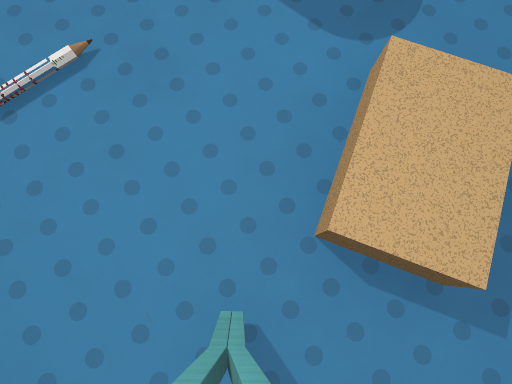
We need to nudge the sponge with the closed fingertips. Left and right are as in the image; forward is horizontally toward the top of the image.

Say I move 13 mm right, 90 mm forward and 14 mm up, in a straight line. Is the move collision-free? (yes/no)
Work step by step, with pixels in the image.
Path of the gripper's tip: [231, 321] to [260, 134]
Height above the table: 7 mm to 20 mm
Nothing is in the way.
Answer: yes

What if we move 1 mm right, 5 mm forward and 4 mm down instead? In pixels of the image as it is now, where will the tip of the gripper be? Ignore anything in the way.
[234, 309]
